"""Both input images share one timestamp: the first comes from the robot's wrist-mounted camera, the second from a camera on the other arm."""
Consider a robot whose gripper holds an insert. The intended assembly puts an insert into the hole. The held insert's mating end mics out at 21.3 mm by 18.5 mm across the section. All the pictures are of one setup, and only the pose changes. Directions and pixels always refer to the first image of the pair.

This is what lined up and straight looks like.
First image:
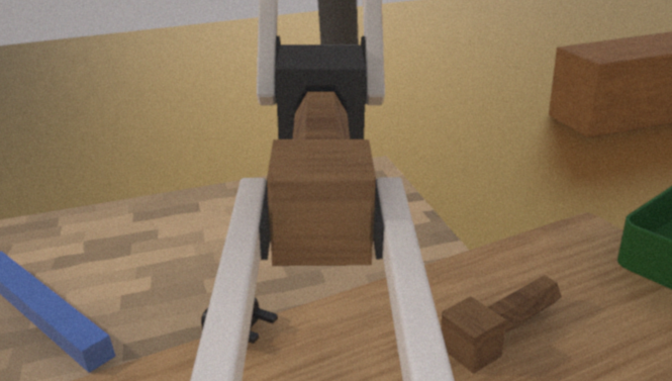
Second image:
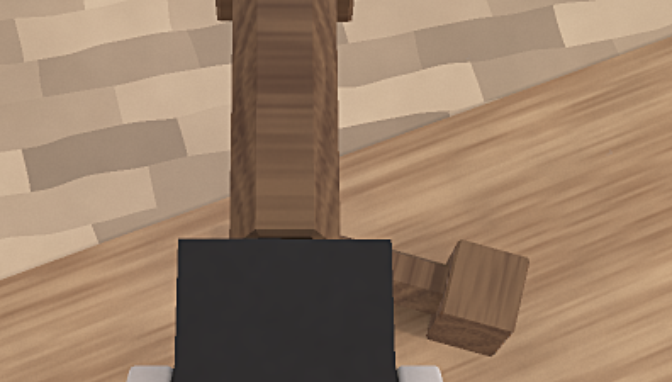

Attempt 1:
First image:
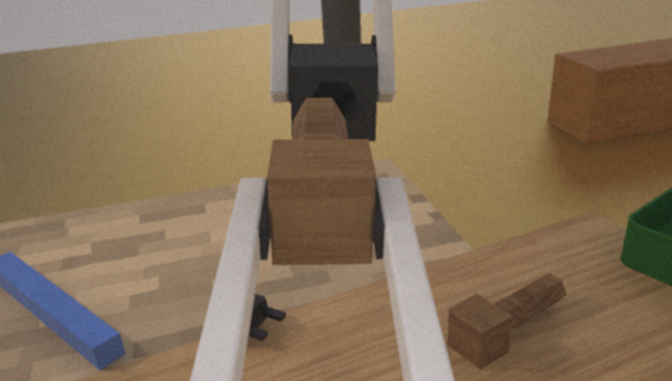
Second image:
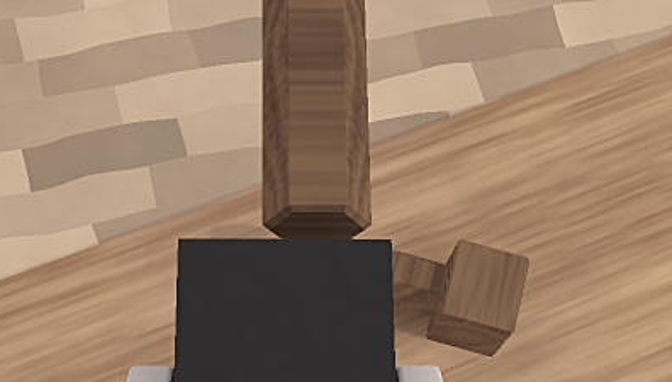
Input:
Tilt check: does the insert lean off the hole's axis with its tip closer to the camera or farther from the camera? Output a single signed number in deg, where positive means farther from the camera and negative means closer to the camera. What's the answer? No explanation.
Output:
+1.5
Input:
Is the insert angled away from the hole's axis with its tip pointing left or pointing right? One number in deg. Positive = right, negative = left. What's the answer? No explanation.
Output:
-0.4
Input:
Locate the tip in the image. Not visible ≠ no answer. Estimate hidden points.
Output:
(319, 118)
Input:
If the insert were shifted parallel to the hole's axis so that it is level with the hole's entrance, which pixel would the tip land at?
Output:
(319, 110)

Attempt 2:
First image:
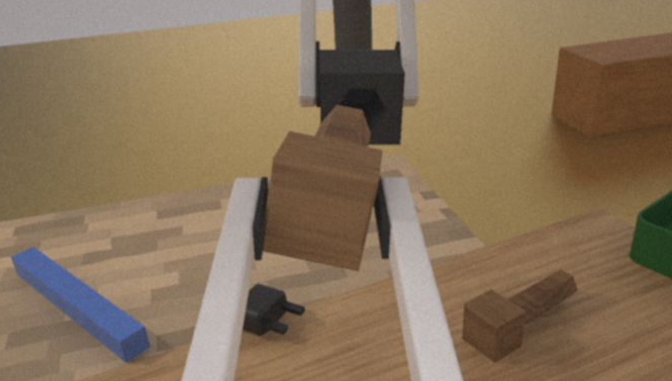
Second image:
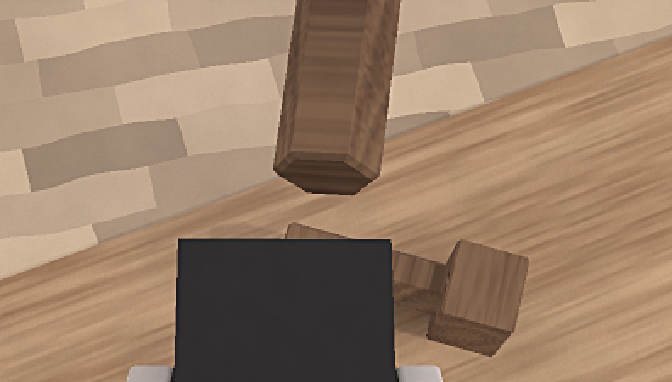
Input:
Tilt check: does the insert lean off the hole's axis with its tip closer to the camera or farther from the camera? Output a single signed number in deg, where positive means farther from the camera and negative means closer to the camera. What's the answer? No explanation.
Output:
+6.6
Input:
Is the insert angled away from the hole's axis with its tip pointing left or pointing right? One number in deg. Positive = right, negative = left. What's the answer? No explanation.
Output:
+6.6
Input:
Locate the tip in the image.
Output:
(345, 128)
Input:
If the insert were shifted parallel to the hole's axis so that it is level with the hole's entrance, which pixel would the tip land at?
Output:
(344, 110)

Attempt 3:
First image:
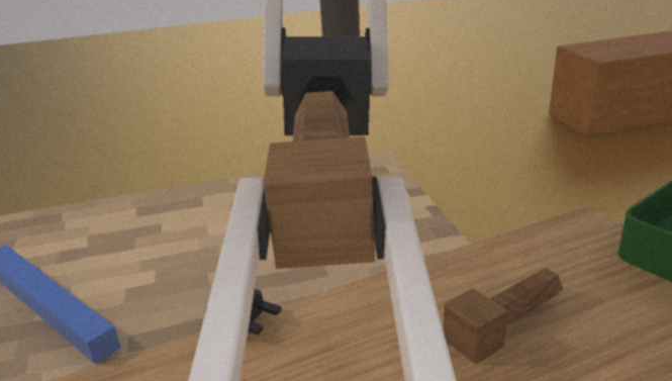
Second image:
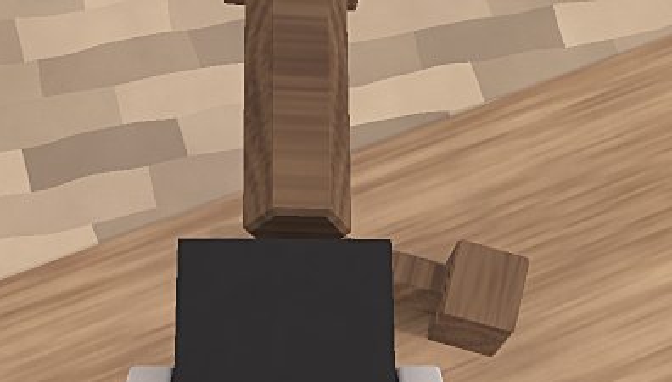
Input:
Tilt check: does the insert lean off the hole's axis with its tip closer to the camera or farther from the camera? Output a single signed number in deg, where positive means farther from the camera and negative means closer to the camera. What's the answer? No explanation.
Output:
0.0
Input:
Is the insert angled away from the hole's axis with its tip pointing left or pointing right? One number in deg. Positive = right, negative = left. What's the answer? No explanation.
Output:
0.0
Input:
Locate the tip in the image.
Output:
(320, 112)
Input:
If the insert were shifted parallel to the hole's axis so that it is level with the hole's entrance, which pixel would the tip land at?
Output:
(320, 104)

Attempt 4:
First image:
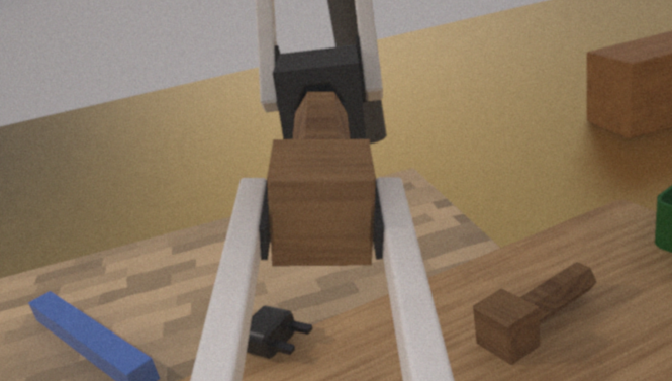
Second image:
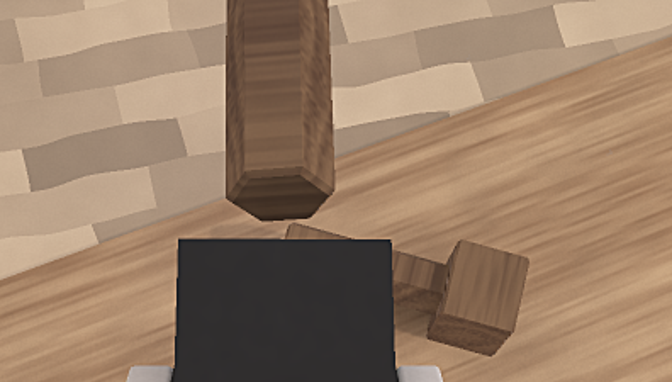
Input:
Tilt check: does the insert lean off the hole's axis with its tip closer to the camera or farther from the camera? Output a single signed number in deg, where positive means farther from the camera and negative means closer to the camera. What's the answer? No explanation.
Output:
-3.3
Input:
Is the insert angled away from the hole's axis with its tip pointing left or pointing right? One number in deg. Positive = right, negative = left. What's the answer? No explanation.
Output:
-1.5
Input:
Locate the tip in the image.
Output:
(321, 112)
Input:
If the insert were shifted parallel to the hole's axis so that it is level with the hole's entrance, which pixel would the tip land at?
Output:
(321, 102)
